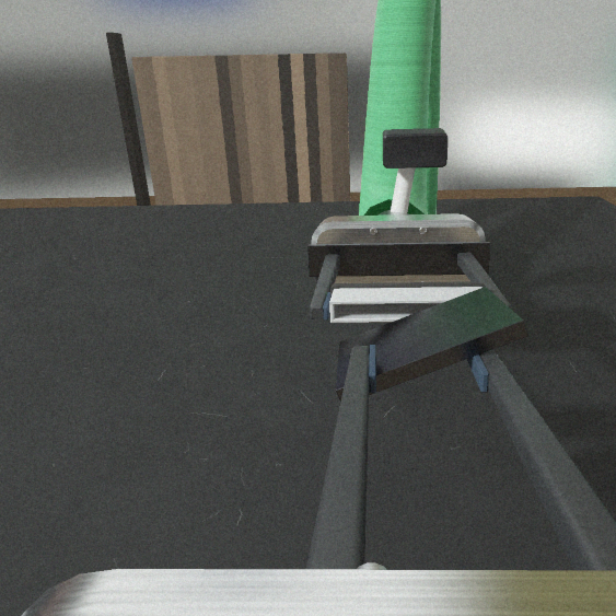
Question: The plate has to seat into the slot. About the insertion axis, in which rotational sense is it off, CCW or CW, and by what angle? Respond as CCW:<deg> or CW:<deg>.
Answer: CCW:20
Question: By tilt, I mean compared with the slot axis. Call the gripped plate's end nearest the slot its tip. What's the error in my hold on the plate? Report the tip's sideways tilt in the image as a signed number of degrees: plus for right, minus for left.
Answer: -3°
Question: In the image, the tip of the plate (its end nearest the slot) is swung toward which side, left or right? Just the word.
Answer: left
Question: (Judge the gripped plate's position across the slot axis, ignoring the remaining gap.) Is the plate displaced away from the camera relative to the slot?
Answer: Yes
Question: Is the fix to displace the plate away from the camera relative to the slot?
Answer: No
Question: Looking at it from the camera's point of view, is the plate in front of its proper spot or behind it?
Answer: behind
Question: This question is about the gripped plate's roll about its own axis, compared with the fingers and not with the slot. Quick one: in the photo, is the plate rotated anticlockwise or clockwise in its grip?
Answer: It's rotated anticlockwise in its grip.
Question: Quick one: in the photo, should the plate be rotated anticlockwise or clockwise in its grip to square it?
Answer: It should be rotated clockwise in its grip.
